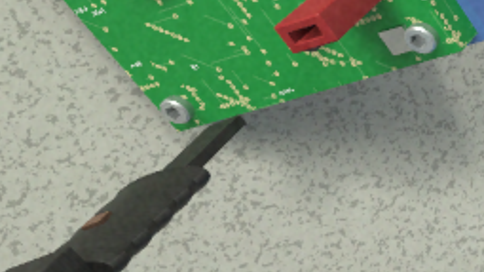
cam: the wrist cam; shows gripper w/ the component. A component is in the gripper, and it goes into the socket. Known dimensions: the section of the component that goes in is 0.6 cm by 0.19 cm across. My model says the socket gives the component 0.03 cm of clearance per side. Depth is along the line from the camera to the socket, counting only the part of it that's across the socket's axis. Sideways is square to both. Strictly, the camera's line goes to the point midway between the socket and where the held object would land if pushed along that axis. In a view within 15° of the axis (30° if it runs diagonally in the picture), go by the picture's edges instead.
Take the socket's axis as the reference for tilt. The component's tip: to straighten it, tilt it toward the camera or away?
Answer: Toward, by 6°.

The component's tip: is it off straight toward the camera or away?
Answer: Away, by 6°.

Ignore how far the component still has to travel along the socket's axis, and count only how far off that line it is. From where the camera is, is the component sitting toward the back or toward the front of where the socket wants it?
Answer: front

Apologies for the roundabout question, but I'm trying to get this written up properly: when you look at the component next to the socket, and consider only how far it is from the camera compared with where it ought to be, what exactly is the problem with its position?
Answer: It's too close to the camera

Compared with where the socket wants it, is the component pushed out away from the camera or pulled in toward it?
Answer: Pulled in

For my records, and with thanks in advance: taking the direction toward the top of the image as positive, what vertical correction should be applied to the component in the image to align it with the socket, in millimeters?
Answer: +2.4 mm

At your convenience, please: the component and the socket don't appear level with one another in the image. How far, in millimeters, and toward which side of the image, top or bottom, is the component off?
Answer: Toward the bottom, 2.4 mm
